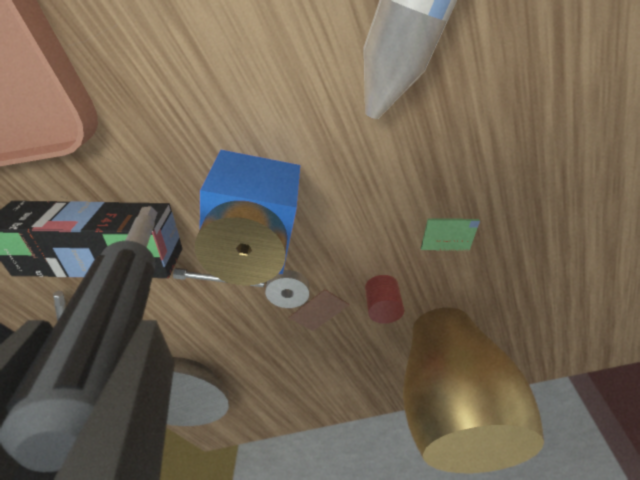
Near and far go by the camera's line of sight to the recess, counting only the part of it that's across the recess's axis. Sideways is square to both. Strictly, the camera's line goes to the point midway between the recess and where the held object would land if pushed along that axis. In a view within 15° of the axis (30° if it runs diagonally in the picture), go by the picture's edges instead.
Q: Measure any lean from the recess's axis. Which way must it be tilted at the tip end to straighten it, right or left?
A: right

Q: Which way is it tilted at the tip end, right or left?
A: left

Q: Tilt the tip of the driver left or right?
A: Right

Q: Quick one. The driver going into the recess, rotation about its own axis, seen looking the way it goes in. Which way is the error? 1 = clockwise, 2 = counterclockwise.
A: 2

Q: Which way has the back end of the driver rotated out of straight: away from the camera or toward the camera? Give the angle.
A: Toward the camera, 19°

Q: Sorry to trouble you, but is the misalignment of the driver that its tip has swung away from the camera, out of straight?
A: Yes

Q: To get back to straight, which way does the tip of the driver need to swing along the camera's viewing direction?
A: Toward the camera

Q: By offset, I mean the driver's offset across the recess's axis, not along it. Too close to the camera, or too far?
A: Too close.

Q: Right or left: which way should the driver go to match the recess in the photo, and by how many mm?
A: Right, 41.2 mm

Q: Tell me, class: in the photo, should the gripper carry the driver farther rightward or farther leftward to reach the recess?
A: It should carry it farther rightward.

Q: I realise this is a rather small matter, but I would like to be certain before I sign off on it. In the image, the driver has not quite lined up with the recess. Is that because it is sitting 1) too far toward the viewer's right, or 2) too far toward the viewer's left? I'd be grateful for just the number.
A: 2
